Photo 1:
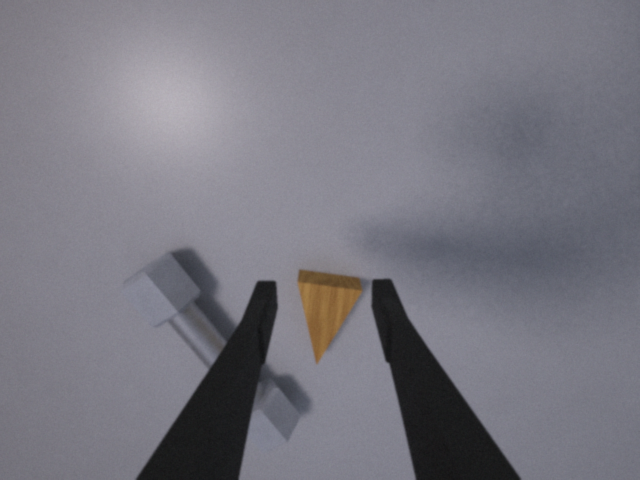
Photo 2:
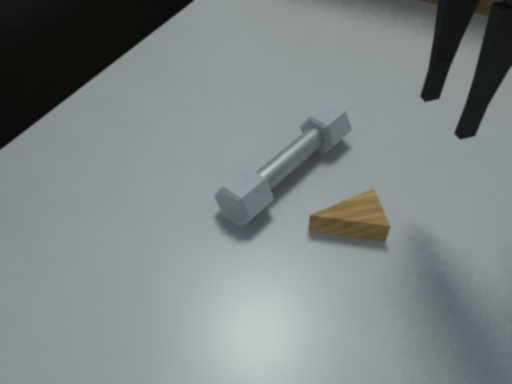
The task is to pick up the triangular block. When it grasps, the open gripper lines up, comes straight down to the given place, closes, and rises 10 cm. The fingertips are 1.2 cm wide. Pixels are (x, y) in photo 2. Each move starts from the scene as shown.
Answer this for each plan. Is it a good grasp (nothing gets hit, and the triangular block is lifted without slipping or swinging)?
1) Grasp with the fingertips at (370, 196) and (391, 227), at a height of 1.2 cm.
No
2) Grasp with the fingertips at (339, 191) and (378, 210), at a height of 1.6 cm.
No
